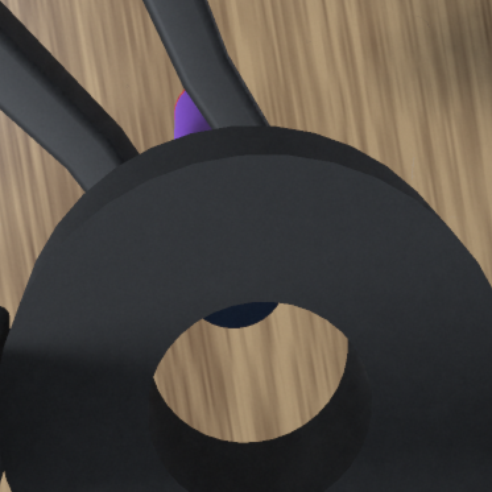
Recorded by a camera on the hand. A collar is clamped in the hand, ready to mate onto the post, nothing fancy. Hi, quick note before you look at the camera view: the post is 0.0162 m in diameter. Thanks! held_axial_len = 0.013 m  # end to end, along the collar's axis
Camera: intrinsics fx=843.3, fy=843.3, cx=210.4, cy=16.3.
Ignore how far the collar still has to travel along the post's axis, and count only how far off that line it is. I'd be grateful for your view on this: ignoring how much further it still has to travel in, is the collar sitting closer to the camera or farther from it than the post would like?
farther
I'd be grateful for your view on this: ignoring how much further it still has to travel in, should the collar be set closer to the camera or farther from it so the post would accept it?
closer
